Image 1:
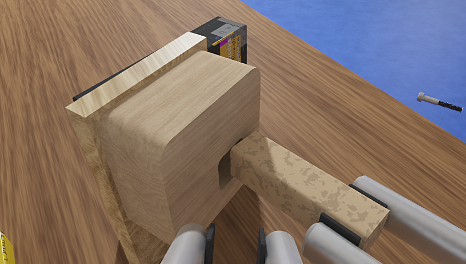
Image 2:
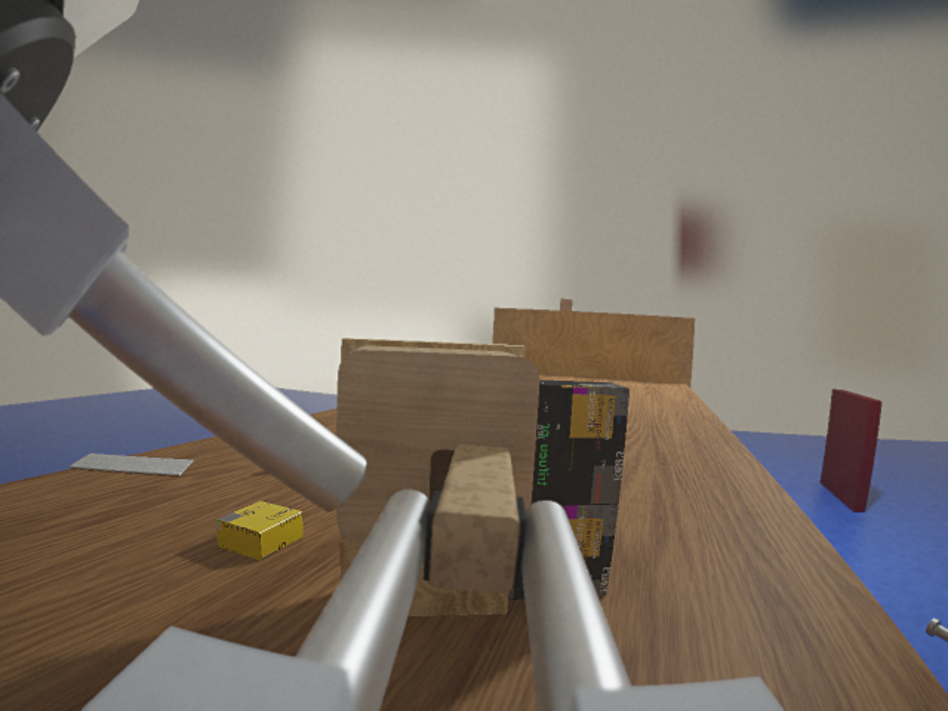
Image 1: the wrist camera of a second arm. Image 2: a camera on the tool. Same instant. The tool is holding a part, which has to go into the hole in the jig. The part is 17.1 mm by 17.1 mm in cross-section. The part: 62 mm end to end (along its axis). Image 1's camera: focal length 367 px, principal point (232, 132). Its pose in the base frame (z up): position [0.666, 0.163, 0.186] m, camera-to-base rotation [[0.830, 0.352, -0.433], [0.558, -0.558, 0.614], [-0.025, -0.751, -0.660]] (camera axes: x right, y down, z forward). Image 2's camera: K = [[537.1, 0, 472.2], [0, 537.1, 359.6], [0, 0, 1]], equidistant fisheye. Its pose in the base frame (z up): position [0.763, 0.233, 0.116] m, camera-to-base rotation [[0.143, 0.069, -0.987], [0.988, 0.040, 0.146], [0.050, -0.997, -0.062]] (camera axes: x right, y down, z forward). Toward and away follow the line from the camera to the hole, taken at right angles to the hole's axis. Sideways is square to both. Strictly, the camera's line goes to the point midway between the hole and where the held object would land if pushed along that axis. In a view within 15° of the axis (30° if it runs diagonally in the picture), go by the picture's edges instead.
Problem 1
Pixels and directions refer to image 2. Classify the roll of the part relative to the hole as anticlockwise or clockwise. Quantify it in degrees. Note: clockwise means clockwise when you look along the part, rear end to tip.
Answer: 2° clockwise
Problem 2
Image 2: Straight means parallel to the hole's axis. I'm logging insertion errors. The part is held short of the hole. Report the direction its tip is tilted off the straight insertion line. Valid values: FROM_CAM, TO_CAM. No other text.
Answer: FROM_CAM
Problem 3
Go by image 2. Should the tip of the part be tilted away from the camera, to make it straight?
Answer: No
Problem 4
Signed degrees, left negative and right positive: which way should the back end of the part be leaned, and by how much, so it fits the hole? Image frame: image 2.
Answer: +9°
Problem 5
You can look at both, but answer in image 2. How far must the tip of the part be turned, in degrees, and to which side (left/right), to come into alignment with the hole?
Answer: 9 degrees, left
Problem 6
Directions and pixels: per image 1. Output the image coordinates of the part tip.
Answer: (243, 153)
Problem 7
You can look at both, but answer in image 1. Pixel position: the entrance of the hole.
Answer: (231, 164)
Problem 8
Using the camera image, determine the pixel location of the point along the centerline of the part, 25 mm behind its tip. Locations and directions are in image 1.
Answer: (288, 182)
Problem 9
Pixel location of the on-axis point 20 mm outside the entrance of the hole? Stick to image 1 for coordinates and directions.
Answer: (271, 182)
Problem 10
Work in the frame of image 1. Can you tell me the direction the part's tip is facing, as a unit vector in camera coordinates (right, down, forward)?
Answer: [-0.72, -0.45, 0.54]
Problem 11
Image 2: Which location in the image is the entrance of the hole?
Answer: (460, 479)
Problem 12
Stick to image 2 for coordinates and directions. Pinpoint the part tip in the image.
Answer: (480, 472)
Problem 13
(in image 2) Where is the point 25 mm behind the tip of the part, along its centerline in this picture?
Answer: (478, 497)
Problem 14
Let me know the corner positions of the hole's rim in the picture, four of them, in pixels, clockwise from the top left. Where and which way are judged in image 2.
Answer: (430, 449), (492, 450), (489, 508), (428, 508)
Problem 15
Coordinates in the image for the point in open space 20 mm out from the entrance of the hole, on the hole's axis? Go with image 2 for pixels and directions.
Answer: (469, 500)
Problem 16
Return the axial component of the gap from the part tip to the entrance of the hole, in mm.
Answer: 2.7
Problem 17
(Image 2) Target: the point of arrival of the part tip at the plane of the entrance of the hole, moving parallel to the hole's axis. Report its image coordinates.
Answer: (479, 470)
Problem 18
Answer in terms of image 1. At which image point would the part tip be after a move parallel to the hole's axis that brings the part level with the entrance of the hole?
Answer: (238, 151)
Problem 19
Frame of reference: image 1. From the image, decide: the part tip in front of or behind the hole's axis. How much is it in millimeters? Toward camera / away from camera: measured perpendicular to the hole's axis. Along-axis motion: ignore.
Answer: 1.2 mm behind
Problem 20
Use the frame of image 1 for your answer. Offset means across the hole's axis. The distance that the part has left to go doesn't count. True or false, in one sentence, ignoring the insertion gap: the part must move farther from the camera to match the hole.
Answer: False, it must not move farther from the camera.
